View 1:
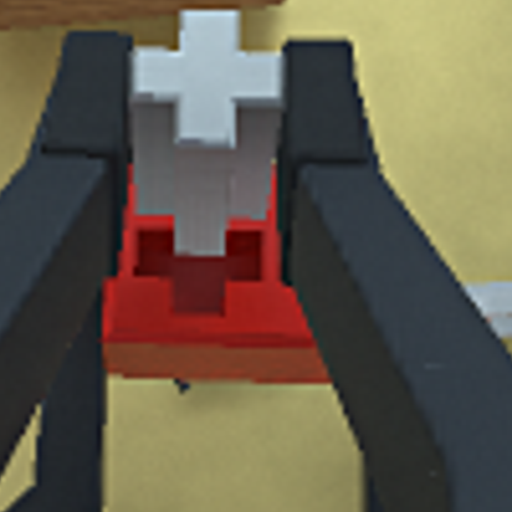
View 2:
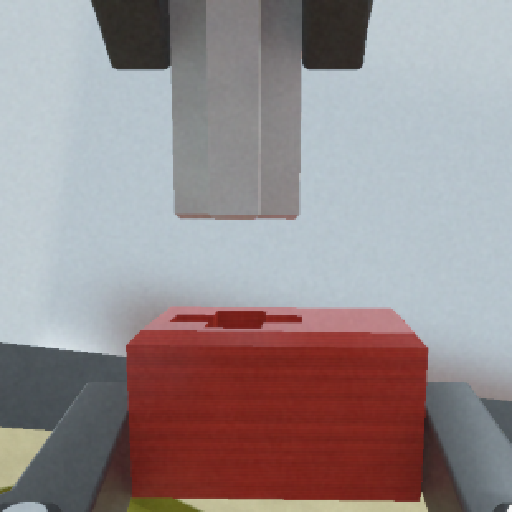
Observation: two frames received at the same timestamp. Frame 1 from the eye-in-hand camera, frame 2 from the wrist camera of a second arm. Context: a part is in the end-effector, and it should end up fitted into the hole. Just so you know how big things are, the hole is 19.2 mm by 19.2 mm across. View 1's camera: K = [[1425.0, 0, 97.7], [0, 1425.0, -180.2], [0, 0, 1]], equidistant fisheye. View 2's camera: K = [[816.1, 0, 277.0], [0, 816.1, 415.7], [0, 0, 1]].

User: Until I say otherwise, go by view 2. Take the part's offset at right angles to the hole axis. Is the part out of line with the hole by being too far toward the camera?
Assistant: No

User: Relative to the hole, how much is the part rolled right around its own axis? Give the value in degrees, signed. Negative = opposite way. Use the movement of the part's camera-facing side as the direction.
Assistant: 0

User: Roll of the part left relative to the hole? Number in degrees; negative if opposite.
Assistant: 0

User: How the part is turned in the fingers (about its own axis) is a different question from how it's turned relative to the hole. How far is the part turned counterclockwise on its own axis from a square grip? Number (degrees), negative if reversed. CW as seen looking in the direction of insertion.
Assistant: 0
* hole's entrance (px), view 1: (199, 254)
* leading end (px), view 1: (202, 196)
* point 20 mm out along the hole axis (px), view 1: (201, 206)
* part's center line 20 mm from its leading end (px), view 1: (204, 139)
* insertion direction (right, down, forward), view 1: [0.05, 0.59, 0.80]
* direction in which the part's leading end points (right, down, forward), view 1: [0.05, 0.60, 0.80]
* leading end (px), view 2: (238, 218)
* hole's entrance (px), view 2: (237, 318)
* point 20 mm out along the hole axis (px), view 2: (236, 178)
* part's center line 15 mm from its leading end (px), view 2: (238, 111)
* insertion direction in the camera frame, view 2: [-0.01, 0.97, 0.25]
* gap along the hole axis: 14.4 mm
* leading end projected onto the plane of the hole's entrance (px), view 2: (239, 315)
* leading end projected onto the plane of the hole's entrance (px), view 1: (200, 231)
